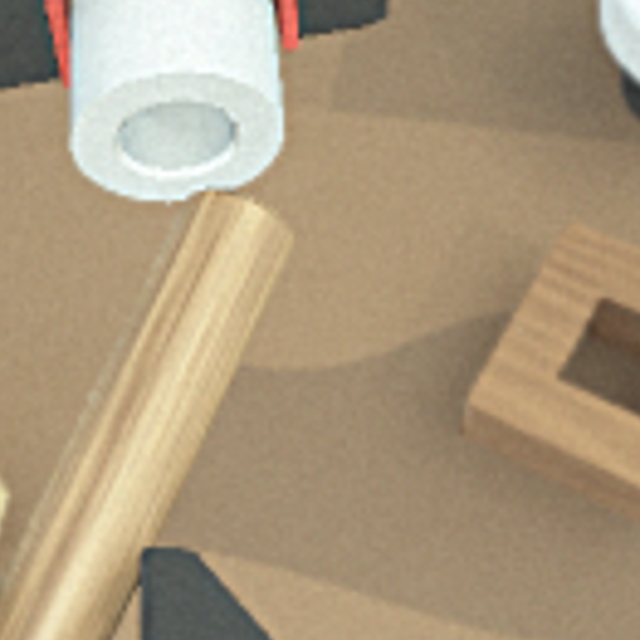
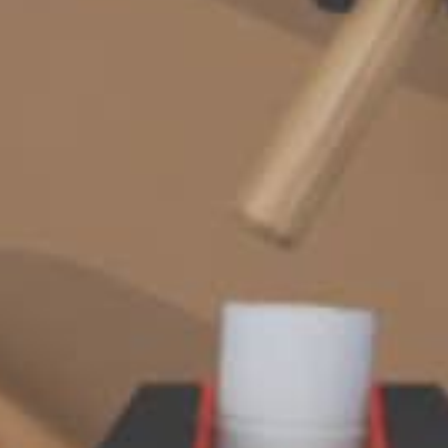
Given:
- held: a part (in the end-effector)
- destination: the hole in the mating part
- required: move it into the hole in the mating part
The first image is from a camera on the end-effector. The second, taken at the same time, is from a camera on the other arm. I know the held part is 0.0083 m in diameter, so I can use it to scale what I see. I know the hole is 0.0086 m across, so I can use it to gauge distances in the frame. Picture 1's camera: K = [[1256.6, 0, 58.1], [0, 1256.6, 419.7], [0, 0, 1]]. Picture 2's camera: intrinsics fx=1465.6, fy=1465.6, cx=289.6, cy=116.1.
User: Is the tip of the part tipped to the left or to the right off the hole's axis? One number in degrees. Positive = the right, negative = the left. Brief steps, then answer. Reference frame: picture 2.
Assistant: Tip at [260, 234]
20 mm back along its center line: [355, 76]
If it were straight, that would be at [272, 48]
The difference has a component of 84.6 px to the right
At about 9.27 px/mm, that's 84.6 / 9.27 = 9.1 mm
Its tail end leans asin(9.1 / 20) = 27° that way, so its tip points to the left
Answer: -27

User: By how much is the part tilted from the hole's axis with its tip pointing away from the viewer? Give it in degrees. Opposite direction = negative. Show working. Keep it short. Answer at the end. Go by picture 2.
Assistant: If it were straight, the part would be seen about 90° from end-on
It's seen about 95° from end-on
Its tail end leans 95 - 90 = 5° away from the viewer, so its tip points toward the viewer
Answer: -5

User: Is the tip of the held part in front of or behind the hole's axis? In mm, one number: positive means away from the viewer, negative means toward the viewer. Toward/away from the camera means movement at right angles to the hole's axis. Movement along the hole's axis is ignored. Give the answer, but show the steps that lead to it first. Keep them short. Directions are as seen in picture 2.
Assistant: Picture 2: tip at [260, 234], hole at [298, 308]
Picture 1: tip at [244, 213], hole at [176, 141]
Let g be the gap along the axis, d the offset away from picture 2's camera, and s the offset to the right in picture 2
s ≈ -4.6 mm
In picture 2 it looks 7.5 mm out along the axis: 1.0 g + 0.04 d = 7.5
In picture 1 it looks 5.3 mm out along the axis: 0.8 g + 0.59 d + 0.04 s = 5.3
Solving: g = 7.5 mm, d = -0.9 mm
Answer: -0.9
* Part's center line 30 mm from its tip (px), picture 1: [62, 598]
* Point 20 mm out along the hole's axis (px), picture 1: [188, 383]
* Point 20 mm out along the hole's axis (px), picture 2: [310, 121]
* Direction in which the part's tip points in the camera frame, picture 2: [-0.51, 0.84, -0.17]
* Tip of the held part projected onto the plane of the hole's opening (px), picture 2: [255, 306]
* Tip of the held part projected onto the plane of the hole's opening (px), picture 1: [238, 126]

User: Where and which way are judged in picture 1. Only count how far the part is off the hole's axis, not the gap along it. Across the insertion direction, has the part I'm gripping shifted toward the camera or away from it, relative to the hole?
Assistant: It has shifted toward the camera.
